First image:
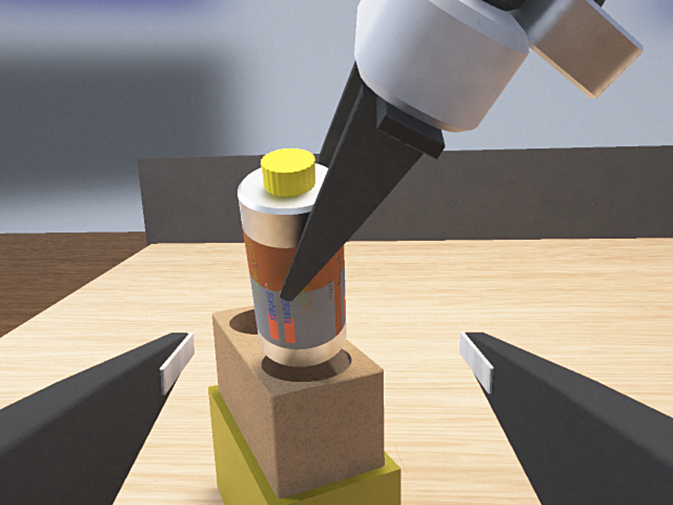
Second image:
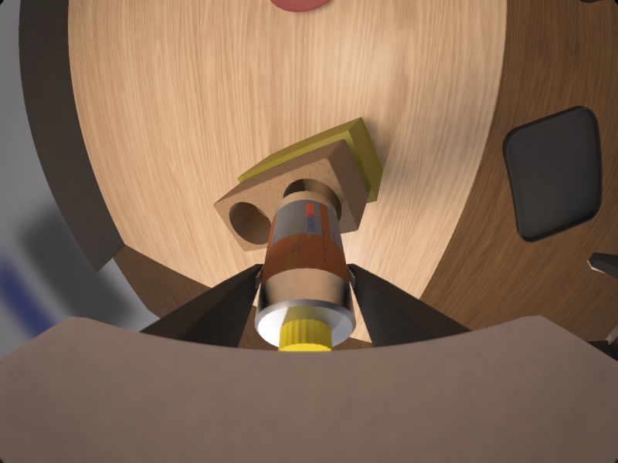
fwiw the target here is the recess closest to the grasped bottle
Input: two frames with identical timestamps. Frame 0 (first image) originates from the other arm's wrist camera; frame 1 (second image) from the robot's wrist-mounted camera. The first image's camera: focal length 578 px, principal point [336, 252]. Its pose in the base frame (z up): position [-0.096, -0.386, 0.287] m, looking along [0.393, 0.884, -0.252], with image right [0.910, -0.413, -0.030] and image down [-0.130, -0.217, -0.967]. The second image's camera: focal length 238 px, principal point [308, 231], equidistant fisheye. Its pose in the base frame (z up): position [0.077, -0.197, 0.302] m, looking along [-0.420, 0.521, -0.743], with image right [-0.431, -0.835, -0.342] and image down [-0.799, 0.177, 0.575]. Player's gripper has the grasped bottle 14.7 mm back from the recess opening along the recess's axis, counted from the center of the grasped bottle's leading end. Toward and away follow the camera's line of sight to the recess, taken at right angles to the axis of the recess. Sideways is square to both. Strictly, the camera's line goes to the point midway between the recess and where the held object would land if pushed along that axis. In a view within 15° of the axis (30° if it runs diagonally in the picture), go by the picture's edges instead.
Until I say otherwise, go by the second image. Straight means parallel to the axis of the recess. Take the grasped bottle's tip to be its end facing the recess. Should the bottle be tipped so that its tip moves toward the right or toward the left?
Its tip should move toward the right.
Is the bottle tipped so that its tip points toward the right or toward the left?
Its tip points toward the left.
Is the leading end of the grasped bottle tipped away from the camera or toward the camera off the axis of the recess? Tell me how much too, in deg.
away, 10.9 degrees
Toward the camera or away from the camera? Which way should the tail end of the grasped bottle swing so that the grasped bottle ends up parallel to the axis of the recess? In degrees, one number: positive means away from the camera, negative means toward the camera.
+10.9
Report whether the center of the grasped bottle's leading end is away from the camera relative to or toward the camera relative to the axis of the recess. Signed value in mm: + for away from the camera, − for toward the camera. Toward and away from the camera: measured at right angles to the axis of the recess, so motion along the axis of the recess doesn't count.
+0.9
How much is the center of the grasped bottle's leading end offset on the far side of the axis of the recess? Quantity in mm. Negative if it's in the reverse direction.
+0.9
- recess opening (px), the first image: [306, 360]
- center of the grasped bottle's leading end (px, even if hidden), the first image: [303, 337]
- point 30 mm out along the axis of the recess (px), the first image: [304, 311]
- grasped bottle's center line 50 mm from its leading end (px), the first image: [297, 265]
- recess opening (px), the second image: [311, 207]
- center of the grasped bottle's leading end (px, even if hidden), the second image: [305, 218]
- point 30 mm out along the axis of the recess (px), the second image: [297, 227]
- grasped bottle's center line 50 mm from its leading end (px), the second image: [305, 263]
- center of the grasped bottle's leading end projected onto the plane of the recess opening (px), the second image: [311, 208]
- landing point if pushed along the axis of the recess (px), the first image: [304, 361]
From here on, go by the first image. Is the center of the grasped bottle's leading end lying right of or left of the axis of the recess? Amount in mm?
left, 1.3 mm
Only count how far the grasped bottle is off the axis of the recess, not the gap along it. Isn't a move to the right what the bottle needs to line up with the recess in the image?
Yes
